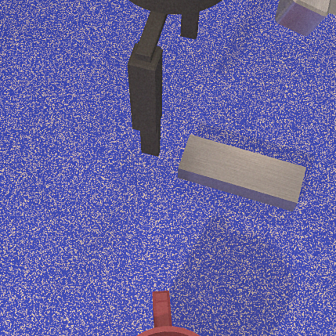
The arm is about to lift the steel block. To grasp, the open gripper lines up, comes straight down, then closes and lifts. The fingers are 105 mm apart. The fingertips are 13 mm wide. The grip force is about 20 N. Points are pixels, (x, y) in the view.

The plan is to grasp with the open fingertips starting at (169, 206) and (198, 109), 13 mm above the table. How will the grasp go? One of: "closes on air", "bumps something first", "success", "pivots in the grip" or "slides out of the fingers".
pivots in the grip
